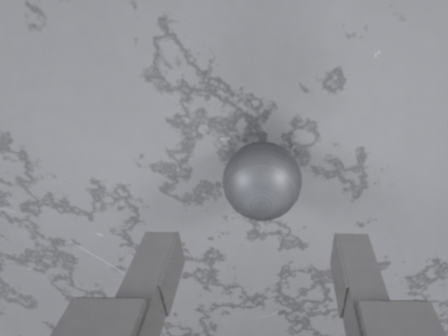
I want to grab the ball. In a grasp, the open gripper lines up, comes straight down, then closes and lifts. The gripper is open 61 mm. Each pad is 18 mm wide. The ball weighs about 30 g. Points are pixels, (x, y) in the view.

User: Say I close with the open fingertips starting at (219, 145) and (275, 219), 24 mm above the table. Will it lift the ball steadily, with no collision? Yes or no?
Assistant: Yes
